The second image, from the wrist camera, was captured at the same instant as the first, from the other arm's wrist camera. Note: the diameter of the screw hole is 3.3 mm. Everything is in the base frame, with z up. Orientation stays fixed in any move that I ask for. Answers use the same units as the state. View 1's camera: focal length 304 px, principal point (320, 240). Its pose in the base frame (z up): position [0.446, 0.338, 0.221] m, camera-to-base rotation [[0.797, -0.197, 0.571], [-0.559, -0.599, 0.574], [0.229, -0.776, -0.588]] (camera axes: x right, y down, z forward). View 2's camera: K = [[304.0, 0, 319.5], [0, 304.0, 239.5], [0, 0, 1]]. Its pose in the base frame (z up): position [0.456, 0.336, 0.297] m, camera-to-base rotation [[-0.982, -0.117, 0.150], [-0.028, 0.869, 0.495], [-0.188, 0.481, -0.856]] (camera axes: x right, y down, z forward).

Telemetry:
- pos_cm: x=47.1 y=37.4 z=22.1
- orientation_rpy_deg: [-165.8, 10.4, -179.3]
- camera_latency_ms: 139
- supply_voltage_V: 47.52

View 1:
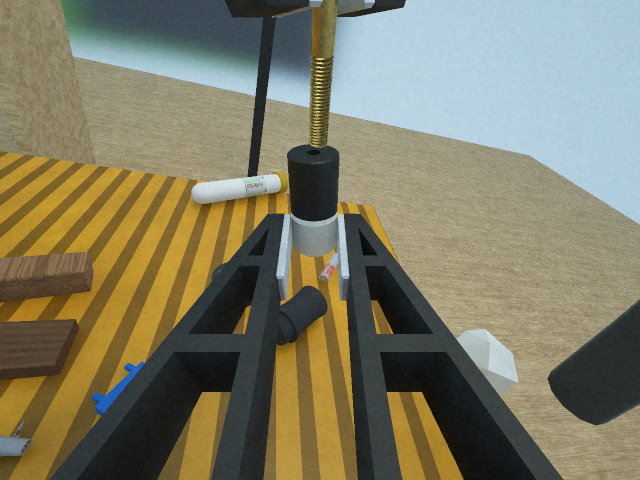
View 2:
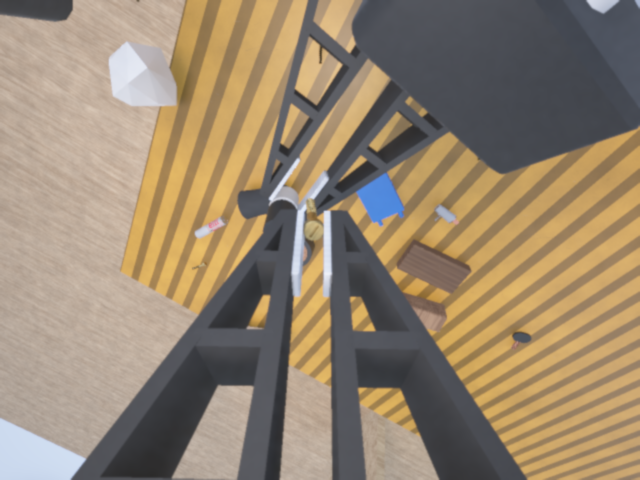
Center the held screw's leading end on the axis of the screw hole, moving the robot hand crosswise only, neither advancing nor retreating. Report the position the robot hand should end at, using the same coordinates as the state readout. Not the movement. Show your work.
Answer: Now at x=47.1 y=37.4 z=22.1
Move by x=1.3 y=2.1 z=-0.1
x: 47.1 + 1.3 = 48.4
y: 37.4 + 2.1 = 39.5
z: 22.1 - 0.1 = 22.0
=> x=48.4 y=39.5 z=22.0

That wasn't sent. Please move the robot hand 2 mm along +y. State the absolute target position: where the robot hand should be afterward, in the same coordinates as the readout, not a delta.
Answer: x=47.1 y=37.6 z=22.1

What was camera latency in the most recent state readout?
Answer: 139 ms
